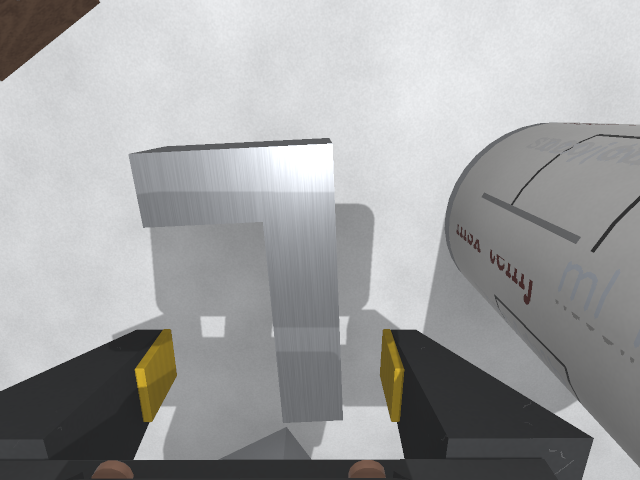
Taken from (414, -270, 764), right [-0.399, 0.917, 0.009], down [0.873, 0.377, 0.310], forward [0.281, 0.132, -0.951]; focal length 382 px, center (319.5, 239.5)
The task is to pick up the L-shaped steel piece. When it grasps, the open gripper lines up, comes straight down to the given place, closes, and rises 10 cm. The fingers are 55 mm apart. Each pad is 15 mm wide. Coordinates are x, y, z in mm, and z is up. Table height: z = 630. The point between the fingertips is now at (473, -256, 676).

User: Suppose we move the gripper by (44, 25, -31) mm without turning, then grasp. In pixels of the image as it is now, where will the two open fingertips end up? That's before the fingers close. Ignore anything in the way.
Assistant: (232, 416) and (375, 416)

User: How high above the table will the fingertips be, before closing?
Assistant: 15 mm

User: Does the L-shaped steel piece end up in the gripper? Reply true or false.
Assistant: false
